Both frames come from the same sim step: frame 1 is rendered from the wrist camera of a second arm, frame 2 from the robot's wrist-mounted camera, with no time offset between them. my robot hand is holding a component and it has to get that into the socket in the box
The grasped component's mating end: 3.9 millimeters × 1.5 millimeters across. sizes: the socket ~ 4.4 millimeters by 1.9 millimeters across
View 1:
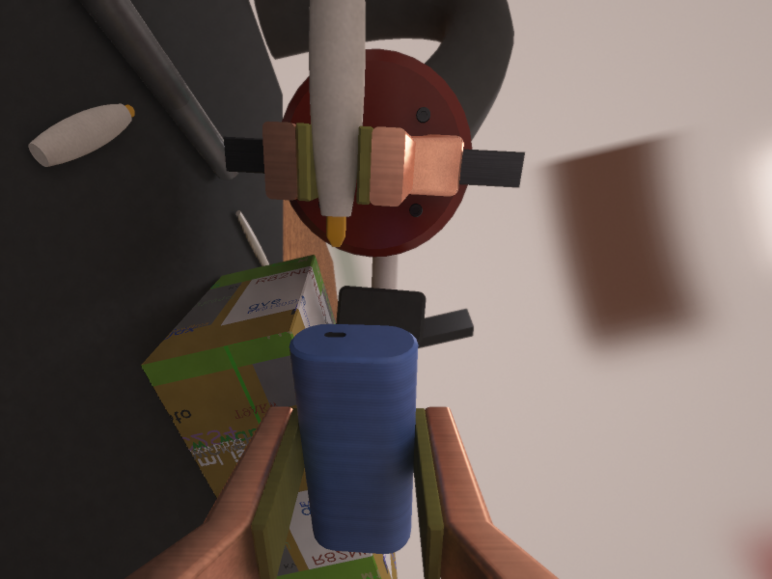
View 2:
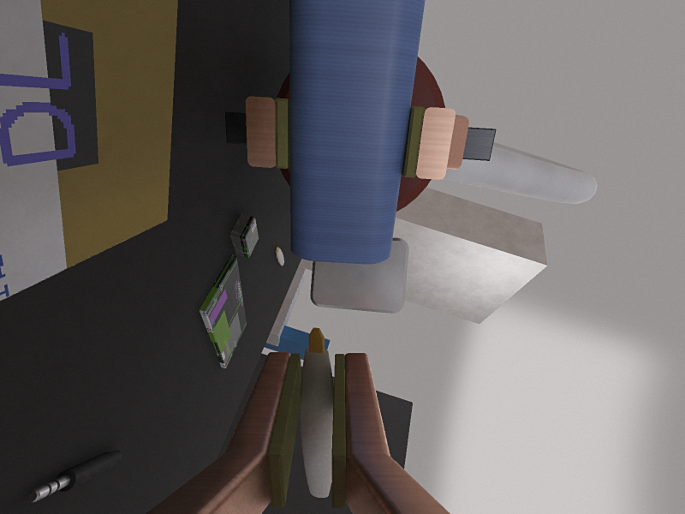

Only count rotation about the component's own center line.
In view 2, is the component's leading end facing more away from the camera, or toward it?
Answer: Toward
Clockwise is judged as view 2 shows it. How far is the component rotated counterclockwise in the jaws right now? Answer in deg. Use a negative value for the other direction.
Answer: -12
